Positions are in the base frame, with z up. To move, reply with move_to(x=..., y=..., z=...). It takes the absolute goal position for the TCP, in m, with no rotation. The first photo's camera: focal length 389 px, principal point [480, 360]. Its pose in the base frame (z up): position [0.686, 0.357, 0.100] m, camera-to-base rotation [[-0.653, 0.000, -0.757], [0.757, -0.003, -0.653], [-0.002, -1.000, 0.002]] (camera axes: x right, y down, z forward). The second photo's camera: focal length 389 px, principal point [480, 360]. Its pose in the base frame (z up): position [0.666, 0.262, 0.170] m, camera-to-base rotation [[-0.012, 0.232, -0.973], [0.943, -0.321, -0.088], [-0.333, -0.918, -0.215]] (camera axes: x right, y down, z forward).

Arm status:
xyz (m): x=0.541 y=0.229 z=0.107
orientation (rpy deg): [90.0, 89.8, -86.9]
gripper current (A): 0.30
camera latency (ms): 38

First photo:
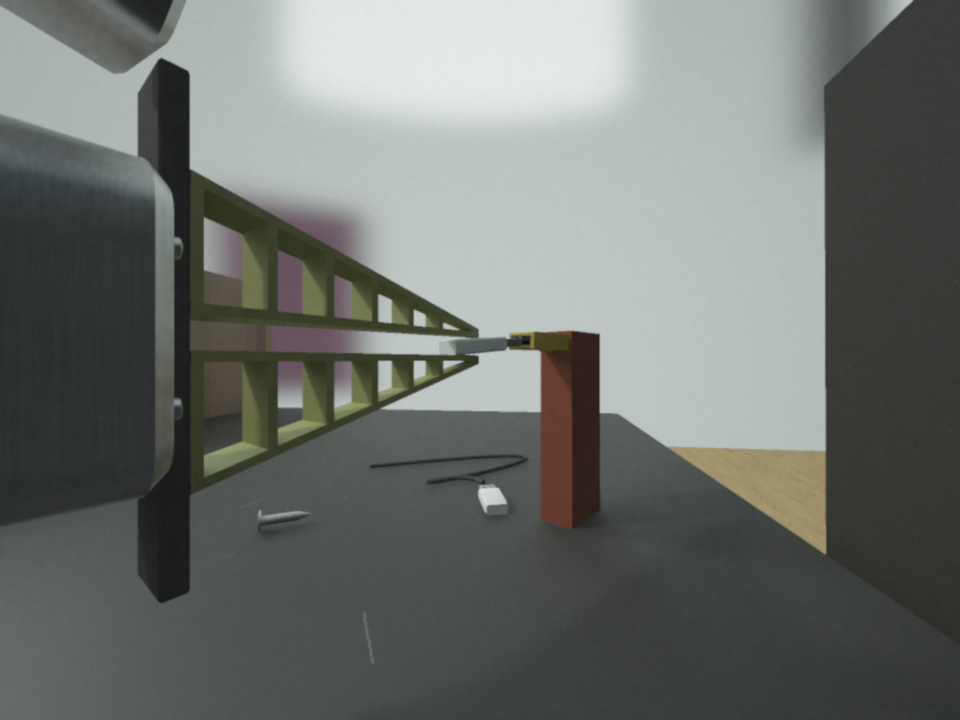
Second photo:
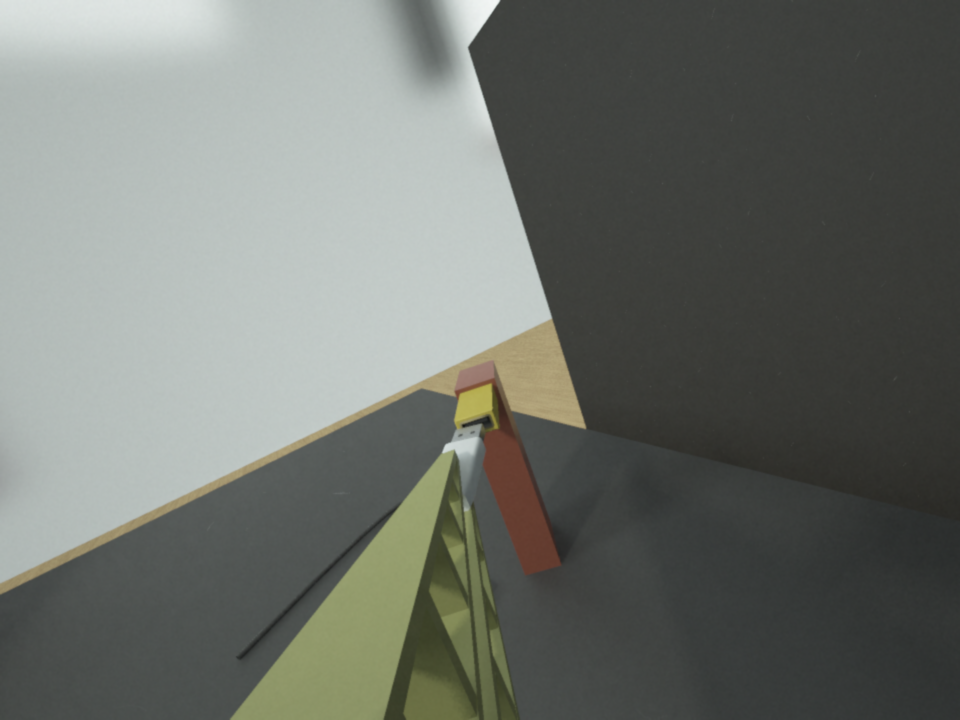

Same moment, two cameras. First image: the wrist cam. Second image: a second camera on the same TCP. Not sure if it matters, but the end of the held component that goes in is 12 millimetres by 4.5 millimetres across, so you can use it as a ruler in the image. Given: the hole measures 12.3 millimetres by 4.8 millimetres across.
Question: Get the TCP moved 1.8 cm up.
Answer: move_to(x=0.541, y=0.229, z=0.125)
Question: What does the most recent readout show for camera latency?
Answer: 38 ms
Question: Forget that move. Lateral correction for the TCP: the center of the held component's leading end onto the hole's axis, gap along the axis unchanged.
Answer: move_to(x=0.541, y=0.232, z=0.108)
